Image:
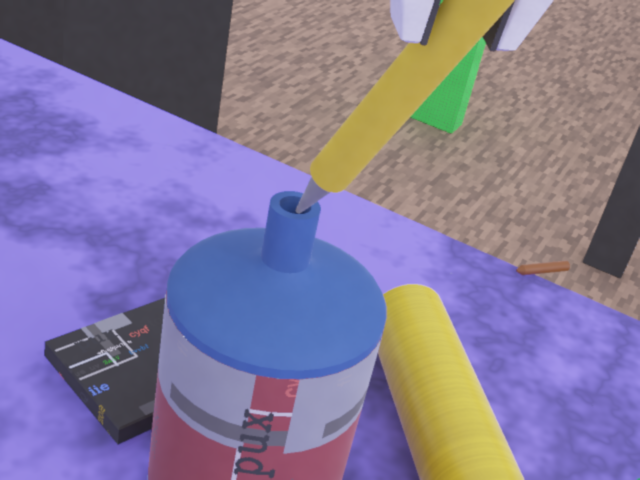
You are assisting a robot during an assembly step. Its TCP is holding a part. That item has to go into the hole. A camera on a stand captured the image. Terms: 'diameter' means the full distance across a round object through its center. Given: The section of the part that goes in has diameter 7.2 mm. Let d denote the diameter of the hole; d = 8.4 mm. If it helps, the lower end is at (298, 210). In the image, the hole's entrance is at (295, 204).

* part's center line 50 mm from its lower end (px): (402, 89)
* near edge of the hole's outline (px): (293, 213)
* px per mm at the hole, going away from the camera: 2.1
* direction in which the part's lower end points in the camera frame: [-0.45, 0.49, 0.75]
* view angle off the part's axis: 42°
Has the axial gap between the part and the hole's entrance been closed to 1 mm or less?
yes
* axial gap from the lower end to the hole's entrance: 0.5 mm
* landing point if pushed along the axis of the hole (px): (298, 212)
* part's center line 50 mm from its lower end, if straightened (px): (334, 22)
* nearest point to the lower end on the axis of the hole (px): (295, 203)
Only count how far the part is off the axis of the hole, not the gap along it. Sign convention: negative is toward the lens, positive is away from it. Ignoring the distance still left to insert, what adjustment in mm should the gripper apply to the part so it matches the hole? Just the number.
3.3
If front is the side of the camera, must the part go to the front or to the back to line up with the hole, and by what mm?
To the back, 3.3 mm.
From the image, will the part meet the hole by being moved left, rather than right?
Yes
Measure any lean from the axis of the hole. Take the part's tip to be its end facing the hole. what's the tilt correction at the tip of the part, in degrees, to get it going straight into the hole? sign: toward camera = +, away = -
+20°
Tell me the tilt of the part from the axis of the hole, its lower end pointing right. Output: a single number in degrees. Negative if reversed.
-19
